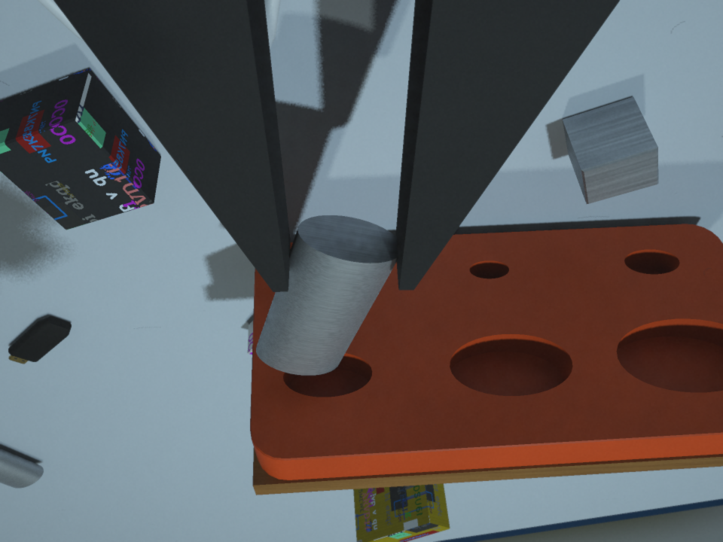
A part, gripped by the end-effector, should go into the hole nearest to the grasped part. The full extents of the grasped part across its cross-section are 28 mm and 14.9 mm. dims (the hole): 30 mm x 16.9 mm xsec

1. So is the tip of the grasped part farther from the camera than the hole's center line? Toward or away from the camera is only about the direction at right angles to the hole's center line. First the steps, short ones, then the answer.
Tip at (298, 354), hole at (327, 374)
Gap along the axis ≈ 10.3 mm
Pushed straight in, it lands at (300, 369)
Its miss has a component of 7.4 px farther from the camera
Scale that way ≈ 2.65 px/mm
Offset = 7.4 / 2.65 = 2.8 mm
Final answer: Yes
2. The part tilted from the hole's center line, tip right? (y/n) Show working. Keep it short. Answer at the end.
Tip at (298, 354)
50 mm back along its center line: (340, 262)
If it were straight, that would be at (286, 261)
The difference has a component of 53.4 px right
At about 3.77 px/mm, that's 53.4 / 3.77 = 14.2 mm
Its rear end leans asin(14.2 / 50) = 16° that way, so its tip points left
Final answer: No
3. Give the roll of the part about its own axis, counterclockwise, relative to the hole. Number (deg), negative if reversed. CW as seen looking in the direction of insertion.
-3
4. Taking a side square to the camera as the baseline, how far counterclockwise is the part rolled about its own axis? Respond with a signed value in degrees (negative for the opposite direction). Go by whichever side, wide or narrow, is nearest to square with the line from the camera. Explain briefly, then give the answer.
Across its tip, its midline runs from (256, 349) to (339, 359)
Square to the camera, that would run from (260, 337) to (337, 371)
So it's rolled about 20° counterclockwise
Final answer: 20
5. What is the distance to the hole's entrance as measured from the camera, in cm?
22.4 cm
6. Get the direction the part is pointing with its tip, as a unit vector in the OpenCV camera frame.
[-0.29, 0.58, 0.76]
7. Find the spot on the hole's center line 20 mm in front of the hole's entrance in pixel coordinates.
(326, 344)
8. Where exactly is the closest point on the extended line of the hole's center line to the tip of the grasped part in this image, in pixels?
(326, 359)
